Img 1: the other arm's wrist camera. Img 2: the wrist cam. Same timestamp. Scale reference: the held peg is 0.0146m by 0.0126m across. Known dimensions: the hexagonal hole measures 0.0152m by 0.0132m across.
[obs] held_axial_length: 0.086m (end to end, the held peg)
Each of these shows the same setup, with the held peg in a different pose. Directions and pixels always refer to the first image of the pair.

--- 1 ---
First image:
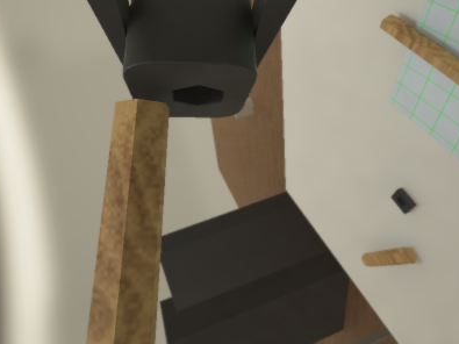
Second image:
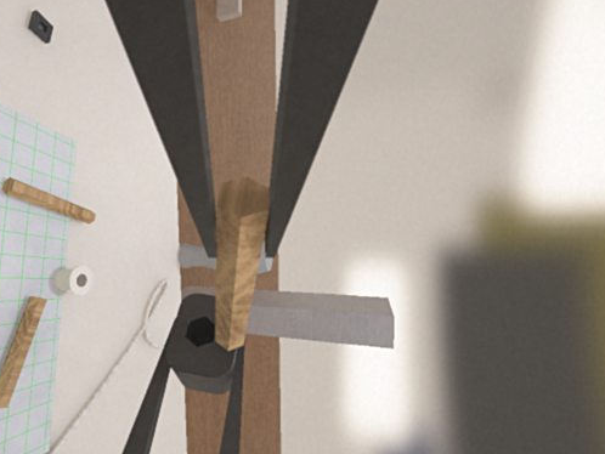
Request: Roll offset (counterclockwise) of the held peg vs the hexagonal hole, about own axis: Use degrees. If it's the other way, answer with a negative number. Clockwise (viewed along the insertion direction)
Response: 3
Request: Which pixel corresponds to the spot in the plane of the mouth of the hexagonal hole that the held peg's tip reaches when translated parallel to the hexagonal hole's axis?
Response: [144, 95]
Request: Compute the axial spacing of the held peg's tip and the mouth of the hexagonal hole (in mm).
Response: 3 mm

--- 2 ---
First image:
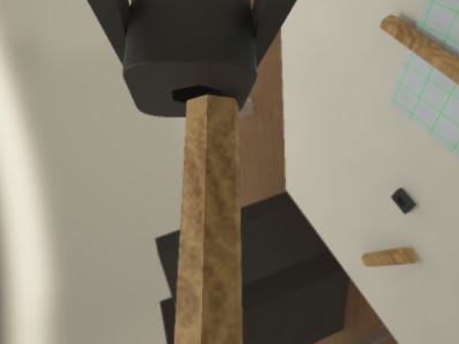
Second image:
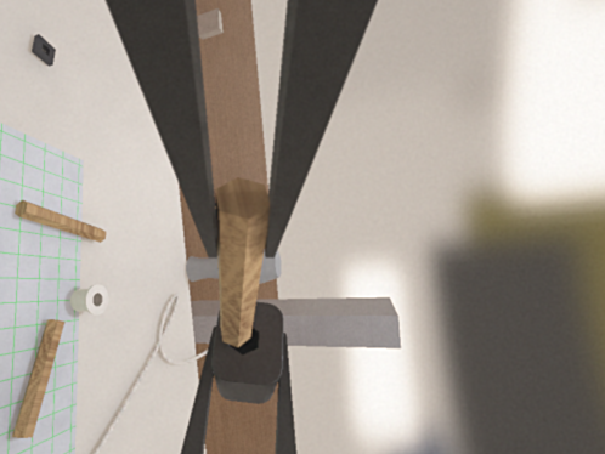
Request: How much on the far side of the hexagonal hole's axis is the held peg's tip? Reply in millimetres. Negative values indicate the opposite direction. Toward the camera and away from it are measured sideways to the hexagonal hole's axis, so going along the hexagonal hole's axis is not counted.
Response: 2
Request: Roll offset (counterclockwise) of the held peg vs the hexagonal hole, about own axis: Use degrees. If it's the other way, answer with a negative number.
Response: 16
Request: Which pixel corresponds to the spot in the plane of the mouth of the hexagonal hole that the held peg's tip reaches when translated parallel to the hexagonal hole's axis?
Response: [213, 99]
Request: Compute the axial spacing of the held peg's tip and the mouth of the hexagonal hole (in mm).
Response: 1 mm

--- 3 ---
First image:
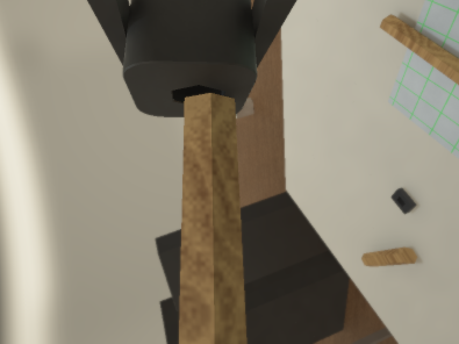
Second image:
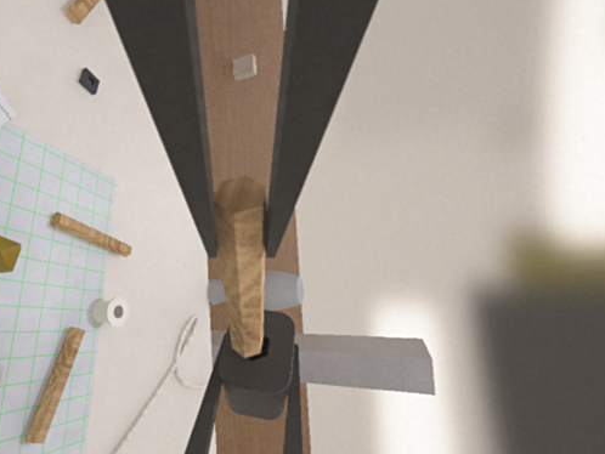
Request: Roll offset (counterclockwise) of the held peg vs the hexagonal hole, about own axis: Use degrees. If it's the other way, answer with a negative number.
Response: -1
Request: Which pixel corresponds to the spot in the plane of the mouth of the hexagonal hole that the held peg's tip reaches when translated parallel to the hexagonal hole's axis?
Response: [208, 96]
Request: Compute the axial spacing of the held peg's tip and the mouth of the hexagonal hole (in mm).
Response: 2 mm

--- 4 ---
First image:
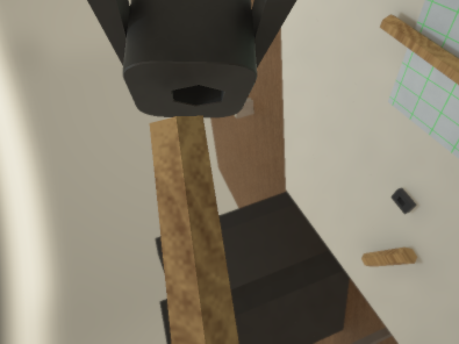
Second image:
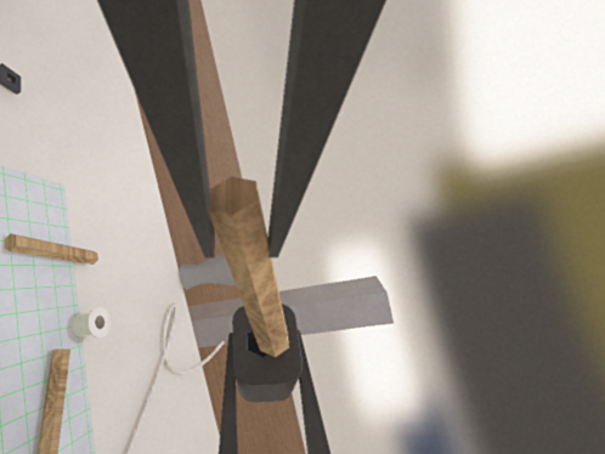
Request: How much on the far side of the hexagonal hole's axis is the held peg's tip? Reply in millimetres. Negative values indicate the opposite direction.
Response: -3
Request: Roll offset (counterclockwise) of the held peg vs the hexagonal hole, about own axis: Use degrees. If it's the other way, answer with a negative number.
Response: 0
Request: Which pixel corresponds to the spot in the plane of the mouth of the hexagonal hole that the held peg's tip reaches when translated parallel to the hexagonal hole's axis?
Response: [177, 92]
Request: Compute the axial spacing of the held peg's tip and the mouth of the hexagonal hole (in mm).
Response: 8 mm

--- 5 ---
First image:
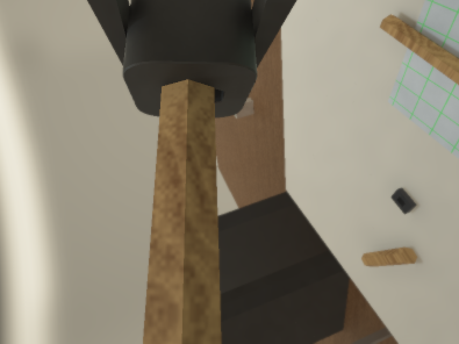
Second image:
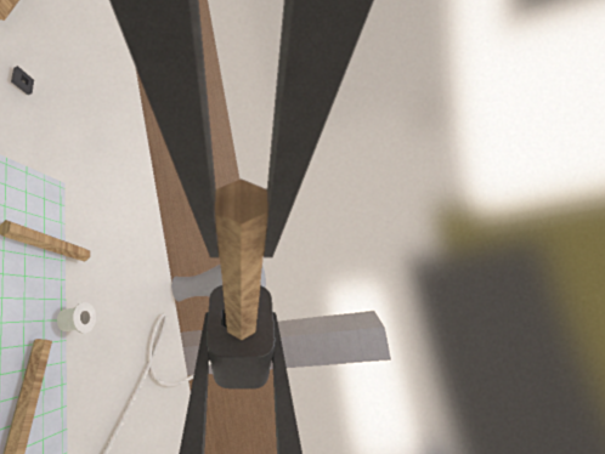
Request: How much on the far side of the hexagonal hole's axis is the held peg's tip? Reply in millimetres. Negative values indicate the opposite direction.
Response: -4
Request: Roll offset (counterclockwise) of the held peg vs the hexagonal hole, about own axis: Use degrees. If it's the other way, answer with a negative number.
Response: 0
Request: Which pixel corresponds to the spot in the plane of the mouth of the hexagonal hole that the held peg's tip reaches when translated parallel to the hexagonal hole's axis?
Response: [188, 90]
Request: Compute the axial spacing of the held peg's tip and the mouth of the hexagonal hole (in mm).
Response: 1 mm
